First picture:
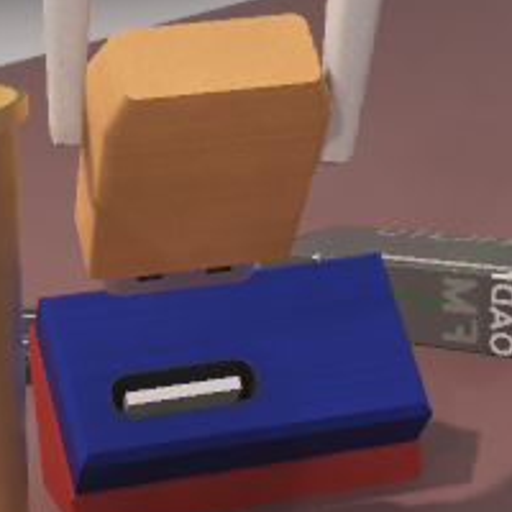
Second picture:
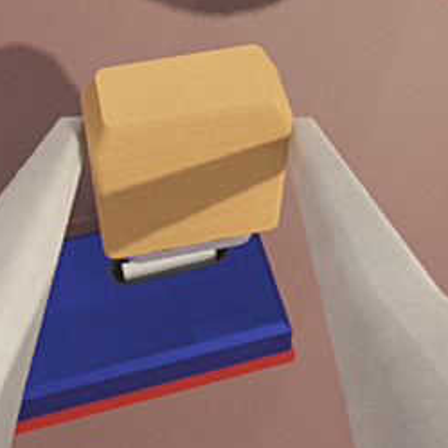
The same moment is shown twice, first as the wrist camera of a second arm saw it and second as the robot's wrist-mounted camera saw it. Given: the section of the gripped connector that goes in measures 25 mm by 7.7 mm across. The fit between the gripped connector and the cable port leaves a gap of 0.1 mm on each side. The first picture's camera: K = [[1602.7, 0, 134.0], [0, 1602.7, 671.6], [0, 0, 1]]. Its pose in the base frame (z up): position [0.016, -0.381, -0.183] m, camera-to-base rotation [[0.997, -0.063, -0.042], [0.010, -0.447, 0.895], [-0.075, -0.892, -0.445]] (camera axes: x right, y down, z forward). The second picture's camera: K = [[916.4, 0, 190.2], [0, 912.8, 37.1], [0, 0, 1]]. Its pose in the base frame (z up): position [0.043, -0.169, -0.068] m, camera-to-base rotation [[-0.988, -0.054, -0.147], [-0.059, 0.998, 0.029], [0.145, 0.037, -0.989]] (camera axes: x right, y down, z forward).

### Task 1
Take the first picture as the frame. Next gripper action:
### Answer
Tilt the gripped connector's tail end 2.5 degrees right, pivoting on its tip. Turn it 2.3 degrees counterclockwise, as seen from its tail end. Move the gripped connector 6.6 mm right and 6.8 mm closer to the camera. Then slide it straight in.
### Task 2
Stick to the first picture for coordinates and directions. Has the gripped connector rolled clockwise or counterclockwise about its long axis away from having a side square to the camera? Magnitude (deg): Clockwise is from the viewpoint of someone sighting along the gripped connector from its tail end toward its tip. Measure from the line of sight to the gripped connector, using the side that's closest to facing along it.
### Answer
counterclockwise, 20.5 degrees
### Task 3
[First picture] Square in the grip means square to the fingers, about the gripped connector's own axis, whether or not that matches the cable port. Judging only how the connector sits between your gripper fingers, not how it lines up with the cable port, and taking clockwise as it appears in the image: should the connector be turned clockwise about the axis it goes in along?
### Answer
Yes
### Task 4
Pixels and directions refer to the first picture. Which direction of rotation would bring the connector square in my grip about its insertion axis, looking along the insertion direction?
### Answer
Clockwise
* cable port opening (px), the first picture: (184, 388)
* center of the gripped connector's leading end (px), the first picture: (176, 269)
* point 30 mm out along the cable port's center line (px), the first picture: (215, 289)
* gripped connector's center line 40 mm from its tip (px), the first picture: (209, 94)
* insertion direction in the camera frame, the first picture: [-0.12, 0.33, 0.93]
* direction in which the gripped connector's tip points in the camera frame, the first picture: [-0.08, 0.35, 0.93]
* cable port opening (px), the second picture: (168, 256)
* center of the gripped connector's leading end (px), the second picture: (186, 236)
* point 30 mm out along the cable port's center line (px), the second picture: (159, 179)
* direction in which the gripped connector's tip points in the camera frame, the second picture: [0.00, 0.65, 0.76]
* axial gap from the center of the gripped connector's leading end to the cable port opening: 22.5 mm
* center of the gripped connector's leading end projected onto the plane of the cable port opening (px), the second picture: (191, 291)
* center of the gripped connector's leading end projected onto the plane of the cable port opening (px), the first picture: (157, 344)
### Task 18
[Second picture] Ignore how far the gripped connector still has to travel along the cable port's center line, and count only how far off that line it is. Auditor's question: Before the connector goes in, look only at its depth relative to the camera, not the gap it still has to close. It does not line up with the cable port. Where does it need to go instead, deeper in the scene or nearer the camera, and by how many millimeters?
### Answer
Deeper in the scene, 8.6 mm
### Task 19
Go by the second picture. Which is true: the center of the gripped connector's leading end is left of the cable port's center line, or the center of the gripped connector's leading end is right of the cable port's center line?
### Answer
right
